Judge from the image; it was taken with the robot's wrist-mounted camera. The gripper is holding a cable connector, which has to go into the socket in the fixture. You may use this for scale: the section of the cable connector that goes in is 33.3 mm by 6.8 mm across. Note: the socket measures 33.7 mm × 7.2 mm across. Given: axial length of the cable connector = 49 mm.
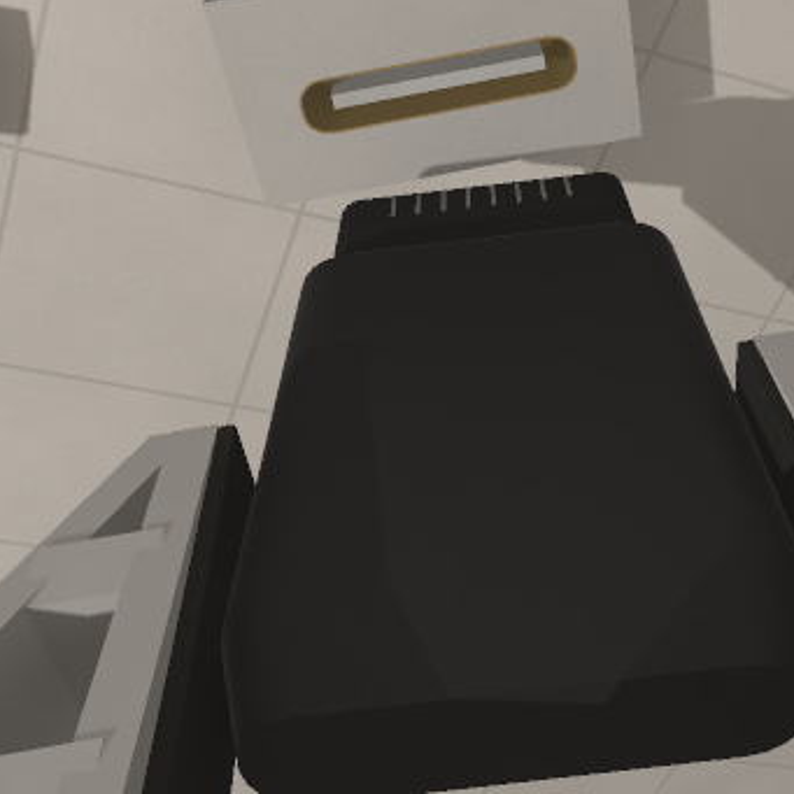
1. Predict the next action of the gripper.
Swing the cable connector's tail end 3° to the right and 2° further from the camera, pivoting on its leading end. Twist it 3° anticlockwise, as seen from its tail end. Shift the cable connector 3.3 mm to the left and 12.2 mm nearer to the camera. Then guide it straight in.
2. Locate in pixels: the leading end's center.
(482, 208)
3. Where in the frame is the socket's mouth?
(439, 85)
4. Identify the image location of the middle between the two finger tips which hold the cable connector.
(496, 431)
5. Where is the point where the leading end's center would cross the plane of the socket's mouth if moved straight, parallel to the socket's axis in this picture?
(476, 164)
